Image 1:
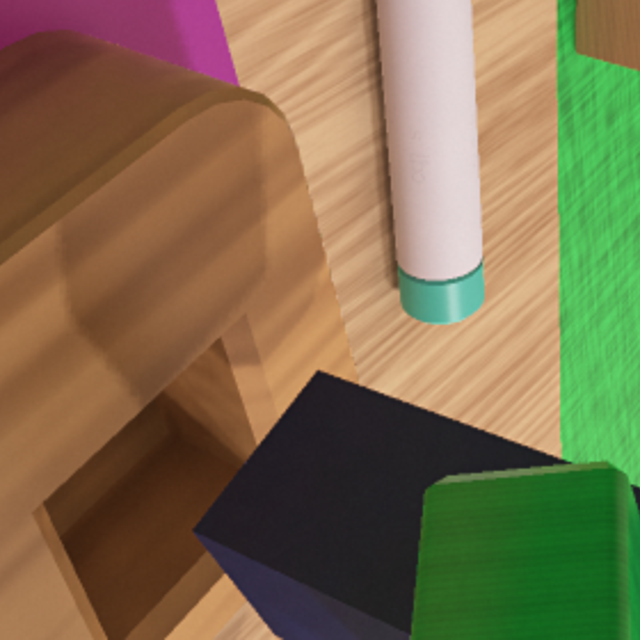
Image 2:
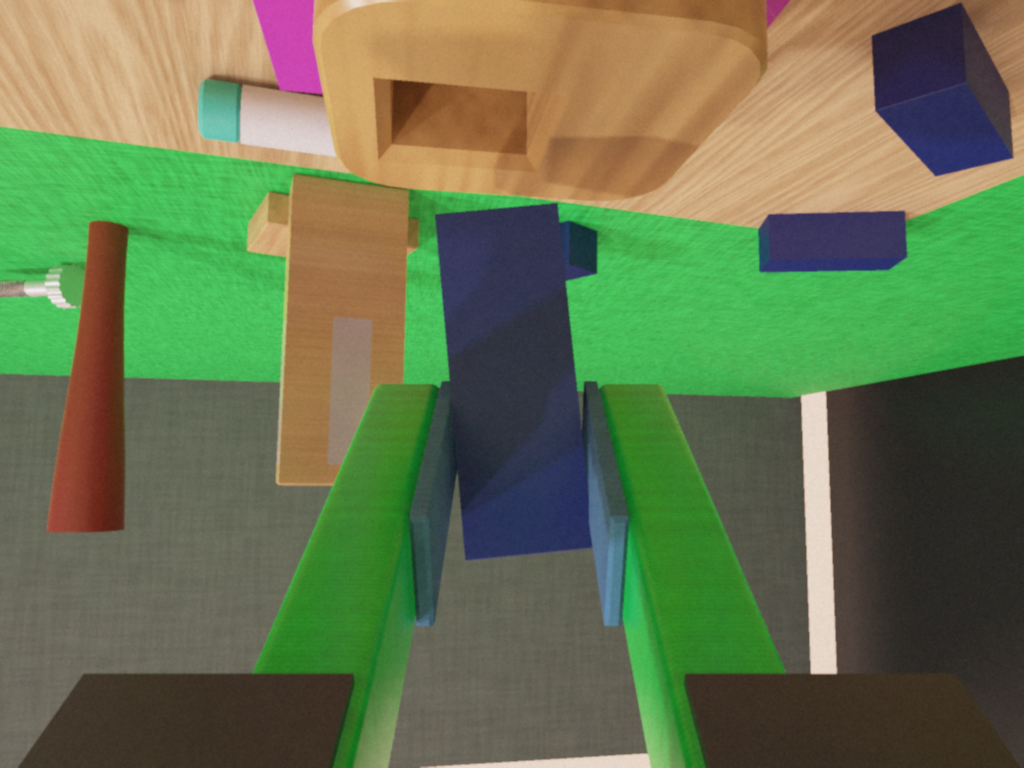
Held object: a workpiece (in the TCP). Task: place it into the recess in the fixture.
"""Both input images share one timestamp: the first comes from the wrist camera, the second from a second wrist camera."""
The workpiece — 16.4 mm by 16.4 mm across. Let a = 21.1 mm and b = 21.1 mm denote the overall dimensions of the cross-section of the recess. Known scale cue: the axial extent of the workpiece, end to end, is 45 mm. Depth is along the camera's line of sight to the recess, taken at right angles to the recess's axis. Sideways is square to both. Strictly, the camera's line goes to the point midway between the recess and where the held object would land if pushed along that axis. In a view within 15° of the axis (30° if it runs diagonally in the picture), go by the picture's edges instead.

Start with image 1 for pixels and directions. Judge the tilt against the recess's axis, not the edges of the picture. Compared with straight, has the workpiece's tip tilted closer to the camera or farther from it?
Farther from the camera.
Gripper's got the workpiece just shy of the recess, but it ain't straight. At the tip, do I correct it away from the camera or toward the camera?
Toward
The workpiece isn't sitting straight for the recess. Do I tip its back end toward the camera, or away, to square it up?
Away
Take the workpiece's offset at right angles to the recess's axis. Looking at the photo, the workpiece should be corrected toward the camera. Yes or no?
No
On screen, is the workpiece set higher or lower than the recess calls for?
higher
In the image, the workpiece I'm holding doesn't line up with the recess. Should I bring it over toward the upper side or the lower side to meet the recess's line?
lower
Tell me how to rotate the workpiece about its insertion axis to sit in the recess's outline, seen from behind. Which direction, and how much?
Clockwise, 9 degrees
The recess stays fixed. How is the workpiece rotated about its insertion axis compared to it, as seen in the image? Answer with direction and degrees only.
counterclockwise 9 degrees
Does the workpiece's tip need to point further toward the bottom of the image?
No
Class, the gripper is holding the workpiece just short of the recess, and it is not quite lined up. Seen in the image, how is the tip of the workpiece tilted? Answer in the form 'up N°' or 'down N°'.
down 2°
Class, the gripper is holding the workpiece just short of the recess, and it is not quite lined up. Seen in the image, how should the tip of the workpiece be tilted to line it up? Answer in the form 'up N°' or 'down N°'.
up 2°
